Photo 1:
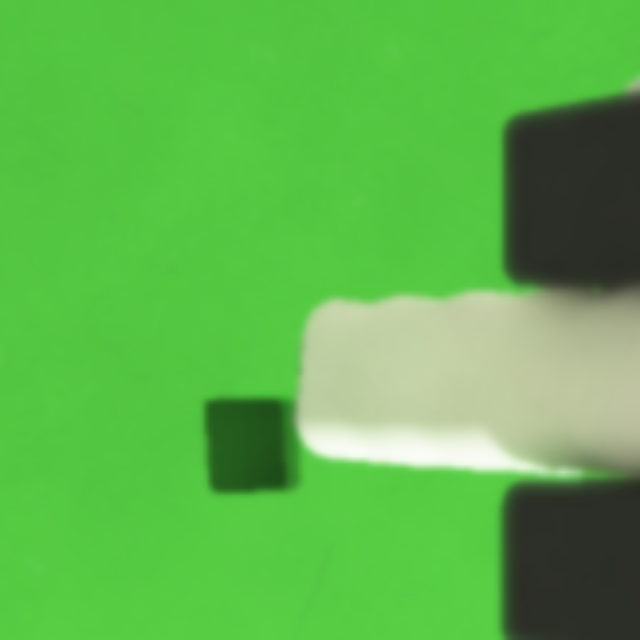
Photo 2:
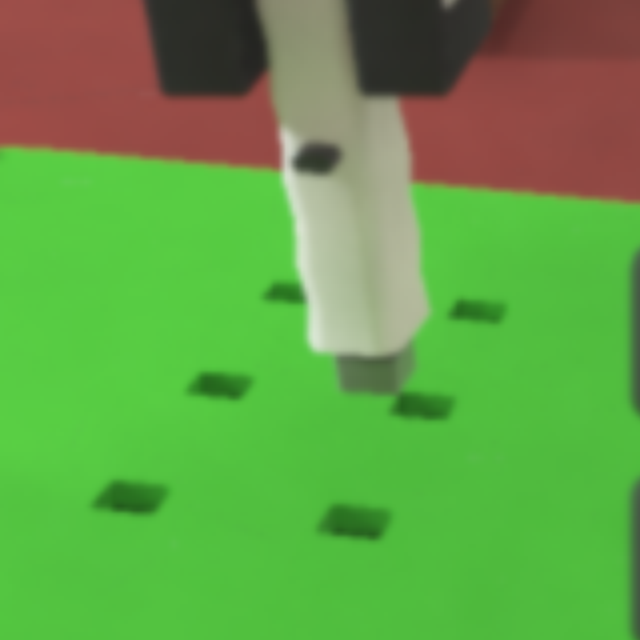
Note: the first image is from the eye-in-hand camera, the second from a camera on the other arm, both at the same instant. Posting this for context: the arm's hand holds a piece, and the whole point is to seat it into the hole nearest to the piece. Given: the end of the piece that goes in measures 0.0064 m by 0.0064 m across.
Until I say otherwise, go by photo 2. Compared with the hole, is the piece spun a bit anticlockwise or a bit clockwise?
clockwise
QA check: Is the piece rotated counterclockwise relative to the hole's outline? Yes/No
No
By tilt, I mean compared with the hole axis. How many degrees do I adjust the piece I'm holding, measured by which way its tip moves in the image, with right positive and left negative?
-7°
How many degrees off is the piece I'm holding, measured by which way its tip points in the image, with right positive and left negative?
7°
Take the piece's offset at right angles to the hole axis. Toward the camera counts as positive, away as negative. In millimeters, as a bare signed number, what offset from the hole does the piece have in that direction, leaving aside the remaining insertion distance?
1
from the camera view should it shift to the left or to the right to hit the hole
to the left
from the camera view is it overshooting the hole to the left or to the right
to the right
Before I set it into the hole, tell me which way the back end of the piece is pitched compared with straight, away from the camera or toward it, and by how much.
Toward the camera by 4°
